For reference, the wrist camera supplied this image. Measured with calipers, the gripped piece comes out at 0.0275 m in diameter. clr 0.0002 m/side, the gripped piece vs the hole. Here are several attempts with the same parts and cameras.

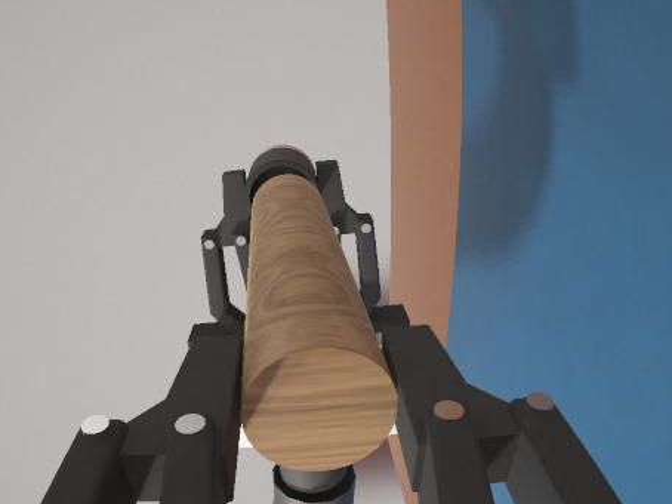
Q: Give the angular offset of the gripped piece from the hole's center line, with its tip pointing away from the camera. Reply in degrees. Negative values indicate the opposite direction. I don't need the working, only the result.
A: 0

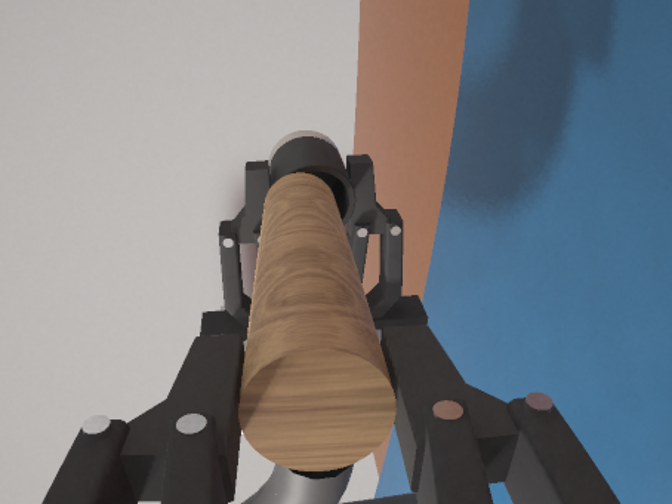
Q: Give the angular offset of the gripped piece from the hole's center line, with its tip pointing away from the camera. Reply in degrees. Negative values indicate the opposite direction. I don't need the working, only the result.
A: 12

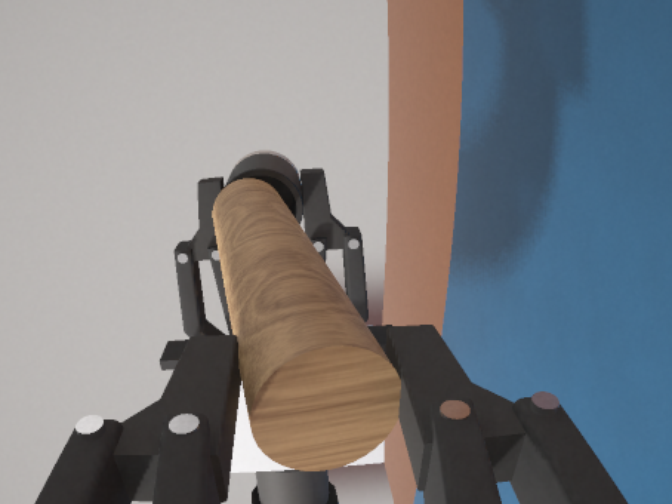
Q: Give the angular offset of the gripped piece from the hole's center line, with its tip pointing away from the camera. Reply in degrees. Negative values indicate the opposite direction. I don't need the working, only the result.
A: 3

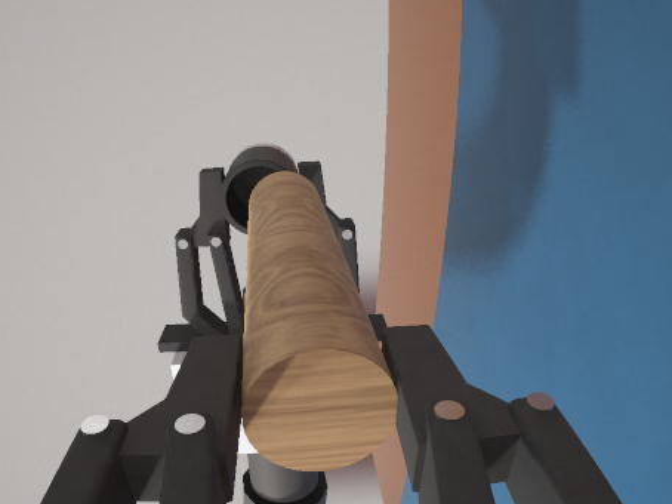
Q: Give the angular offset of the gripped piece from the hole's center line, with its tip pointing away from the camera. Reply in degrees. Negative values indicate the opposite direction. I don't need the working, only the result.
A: 0
